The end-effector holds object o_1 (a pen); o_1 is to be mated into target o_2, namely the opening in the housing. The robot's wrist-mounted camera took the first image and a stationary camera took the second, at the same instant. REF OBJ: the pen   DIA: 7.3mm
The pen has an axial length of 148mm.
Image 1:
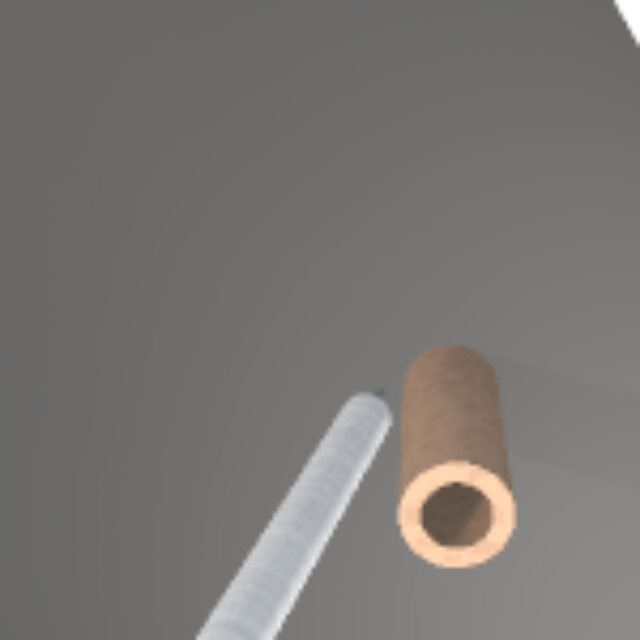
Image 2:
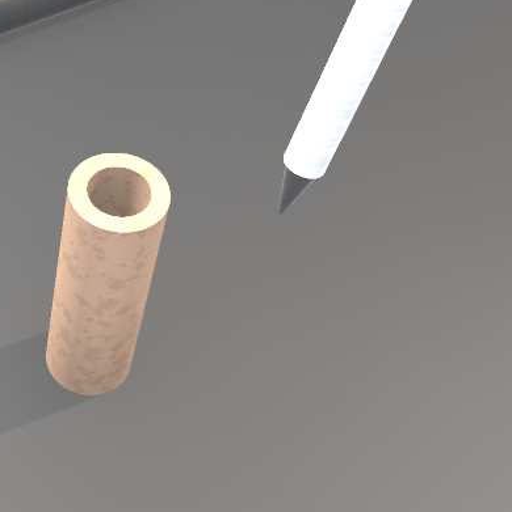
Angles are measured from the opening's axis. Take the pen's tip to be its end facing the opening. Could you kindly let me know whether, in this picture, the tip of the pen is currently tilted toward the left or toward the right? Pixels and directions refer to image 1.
The tip is tilted toward the right.
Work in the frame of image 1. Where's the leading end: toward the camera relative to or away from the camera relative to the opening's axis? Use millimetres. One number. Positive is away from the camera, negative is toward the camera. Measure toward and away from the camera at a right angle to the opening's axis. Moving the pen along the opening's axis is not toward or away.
-26.7
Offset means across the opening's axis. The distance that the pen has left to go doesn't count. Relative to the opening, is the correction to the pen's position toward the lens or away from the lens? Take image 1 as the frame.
Away from the lens
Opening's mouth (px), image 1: (457, 516)
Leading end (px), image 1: (382, 389)
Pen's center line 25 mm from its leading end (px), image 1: (346, 451)
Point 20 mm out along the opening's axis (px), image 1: (459, 570)
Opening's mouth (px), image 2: (119, 191)
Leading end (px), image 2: (280, 212)
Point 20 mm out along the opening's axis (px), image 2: (132, 118)
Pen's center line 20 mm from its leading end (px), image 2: (321, 127)
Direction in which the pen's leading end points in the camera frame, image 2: [-0.21, 0.73, 0.65]
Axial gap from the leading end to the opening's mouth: 10.7 mm
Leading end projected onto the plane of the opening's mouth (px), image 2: (267, 249)
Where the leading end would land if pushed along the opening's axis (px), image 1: (384, 365)
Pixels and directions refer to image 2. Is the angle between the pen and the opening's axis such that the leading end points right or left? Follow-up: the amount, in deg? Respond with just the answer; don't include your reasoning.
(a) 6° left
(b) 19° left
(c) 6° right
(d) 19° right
a
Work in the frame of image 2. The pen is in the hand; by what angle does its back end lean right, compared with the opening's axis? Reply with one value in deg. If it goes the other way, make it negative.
6
